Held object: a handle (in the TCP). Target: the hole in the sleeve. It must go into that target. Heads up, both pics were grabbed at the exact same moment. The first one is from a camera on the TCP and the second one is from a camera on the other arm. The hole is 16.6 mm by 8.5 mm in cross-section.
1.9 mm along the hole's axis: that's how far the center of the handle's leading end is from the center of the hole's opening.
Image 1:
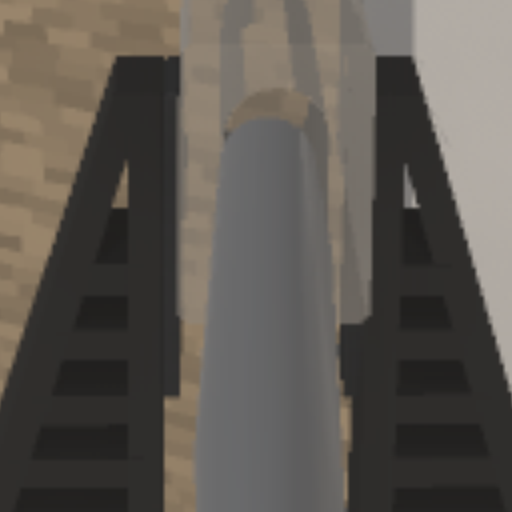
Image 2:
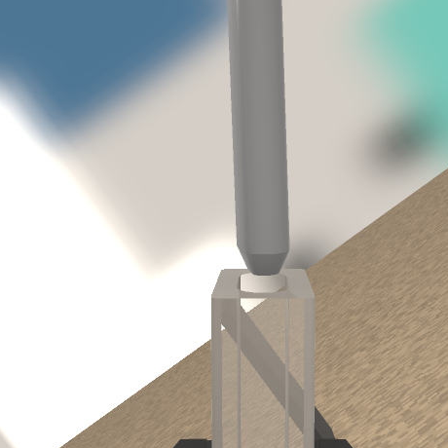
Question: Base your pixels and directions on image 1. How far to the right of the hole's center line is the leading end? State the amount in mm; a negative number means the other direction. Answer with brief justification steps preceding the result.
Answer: Leading end at [276, 193], hole at [276, 186]
Gap along the axis ≈ 1.9 mm
Pushed straight in, it lands at [276, 185]
Its miss has a component of 0.1 px to the right
Scale that way ≈ 12.28 px/mm
Offset = 0.1 / 12.28 = 0.0 mm
Answer: 0.0
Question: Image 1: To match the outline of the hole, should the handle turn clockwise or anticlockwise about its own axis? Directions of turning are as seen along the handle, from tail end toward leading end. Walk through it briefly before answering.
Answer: Across its leading end, its midline runs from [249, 198] to [304, 188]
Matched to the hole, that would run from [248, 193] to [304, 193]
So it's rolled about 11° anticlockwise
Answer: clockwise
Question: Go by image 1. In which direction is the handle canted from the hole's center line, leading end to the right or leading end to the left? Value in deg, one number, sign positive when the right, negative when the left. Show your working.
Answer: Leading end at [276, 193]
30 mm back along its center line: [274, 342]
If it were straight, that would be at [289, 342]
The difference has a component of 15.4 px to the left
At about 14.64 px/mm, that's 15.4 / 14.64 = 1.1 mm
Its tail end leans asin(1.1 / 30) = 2° that way, so its leading end points to the right
Answer: 2
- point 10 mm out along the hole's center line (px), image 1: [279, 229]
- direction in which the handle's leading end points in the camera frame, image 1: [0.00, -0.22, 0.98]
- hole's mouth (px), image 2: [262, 281]
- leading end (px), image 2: [262, 270]
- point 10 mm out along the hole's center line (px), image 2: [262, 223]
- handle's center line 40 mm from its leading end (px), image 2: [254, 31]
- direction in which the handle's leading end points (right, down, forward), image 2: [0.04, 1.00, 0.08]
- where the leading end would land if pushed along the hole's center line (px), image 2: [262, 281]
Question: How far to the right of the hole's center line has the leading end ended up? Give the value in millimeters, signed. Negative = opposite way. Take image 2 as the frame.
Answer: 0.0
